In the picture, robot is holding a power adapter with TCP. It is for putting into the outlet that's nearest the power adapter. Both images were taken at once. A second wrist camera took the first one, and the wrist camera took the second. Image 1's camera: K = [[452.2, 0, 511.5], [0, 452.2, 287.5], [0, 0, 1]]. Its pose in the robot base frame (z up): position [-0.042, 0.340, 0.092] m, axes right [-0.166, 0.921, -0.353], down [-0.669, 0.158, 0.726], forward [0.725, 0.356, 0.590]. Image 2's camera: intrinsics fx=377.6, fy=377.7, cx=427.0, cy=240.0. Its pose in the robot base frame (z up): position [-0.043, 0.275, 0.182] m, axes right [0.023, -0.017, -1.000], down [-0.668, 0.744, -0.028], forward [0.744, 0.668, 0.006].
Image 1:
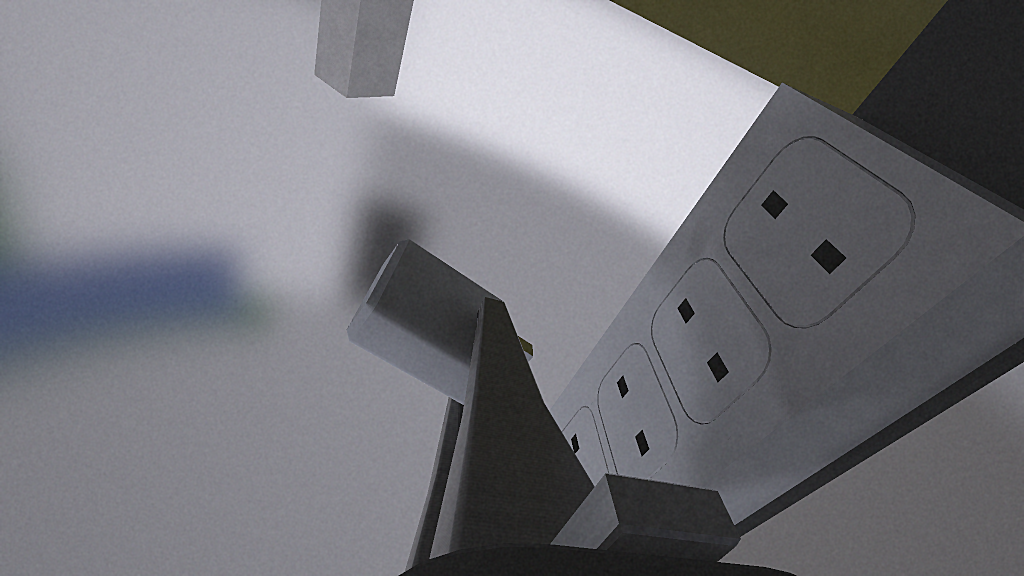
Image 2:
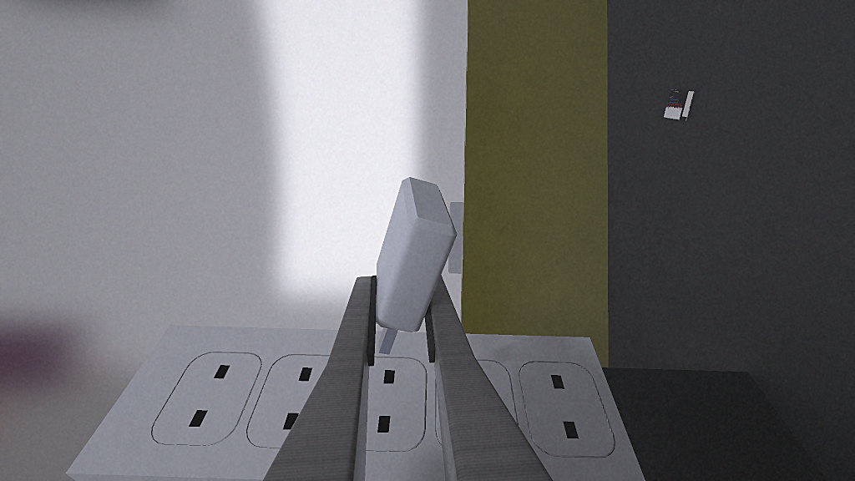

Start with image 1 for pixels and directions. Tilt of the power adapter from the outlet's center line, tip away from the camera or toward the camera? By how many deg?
Away, 6 degrees

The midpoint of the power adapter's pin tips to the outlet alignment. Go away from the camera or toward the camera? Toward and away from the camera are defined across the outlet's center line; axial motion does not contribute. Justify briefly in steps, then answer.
Image 1: tip at [530, 375], outlet at [631, 413]
Image 2: tip at [383, 329], outlet at [386, 399]
Let g be the gap along the axis, d the offset away from image 1's camera, and s the offset downward in image 1
s ≈ -7.2 mm
In image 1 it looks 33.1 mm out along the axis: 0.82 g + 0.57 d + 0.02 s = 33.1
In image 2 it looks 1.2 mm across the axis (right is positive): -0.64 d - 0.77 s = 1.2
Solving: g = 35.8 mm, d = 6.8 mm
Answer: Toward

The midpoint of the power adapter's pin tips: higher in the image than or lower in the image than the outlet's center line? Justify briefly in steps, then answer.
Tip at [530, 375], outlet at [631, 413]
Gap along the axis ≈ 35.6 mm
Pushed straight in, it lands at [622, 390]
Its miss has a component of 21.3 px up in the image
Scale that way ≈ 2.94 px/mm
Offset = 21.3 / 2.94 = 7.2 mm
Answer: Higher

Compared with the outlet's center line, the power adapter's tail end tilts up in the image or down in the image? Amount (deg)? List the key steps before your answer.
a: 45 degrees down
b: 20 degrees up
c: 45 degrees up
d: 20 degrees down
Tip at [530, 375]
50 mm back along its center line: [401, 296]
If it were straight, that would be at [377, 351]
The difference has a component of 57.2 px up in the image
At about 3.36 px/mm, that's 57.2 / 3.36 = 17.0 mm
Its tail end leans asin(17.0 / 50) = 20° that way, so its tip points down in the image
Answer: b

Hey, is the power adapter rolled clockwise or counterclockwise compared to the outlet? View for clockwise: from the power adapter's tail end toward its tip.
Counterclockwise

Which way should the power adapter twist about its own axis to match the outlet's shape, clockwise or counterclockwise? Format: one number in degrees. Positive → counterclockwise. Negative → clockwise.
-6
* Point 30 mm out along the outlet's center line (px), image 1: [552, 402]
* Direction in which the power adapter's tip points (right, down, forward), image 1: [0.79, 0.53, 0.30]
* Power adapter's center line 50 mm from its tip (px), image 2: [420, 220]
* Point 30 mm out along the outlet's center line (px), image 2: [383, 358]
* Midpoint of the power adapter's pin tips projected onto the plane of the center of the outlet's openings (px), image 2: [387, 378]
